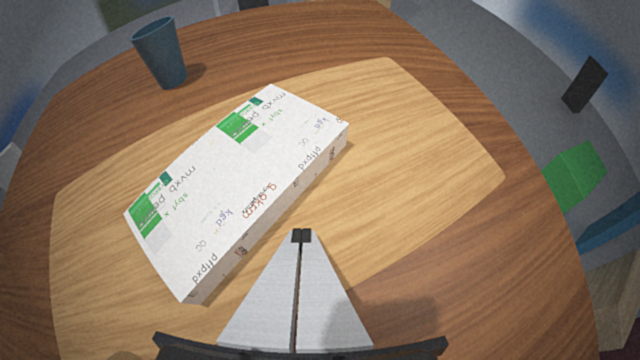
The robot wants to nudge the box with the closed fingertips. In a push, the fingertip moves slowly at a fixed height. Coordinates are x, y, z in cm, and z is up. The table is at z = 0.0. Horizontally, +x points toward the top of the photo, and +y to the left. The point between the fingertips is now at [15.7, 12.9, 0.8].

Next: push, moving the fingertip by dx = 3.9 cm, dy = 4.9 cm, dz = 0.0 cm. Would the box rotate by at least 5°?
No
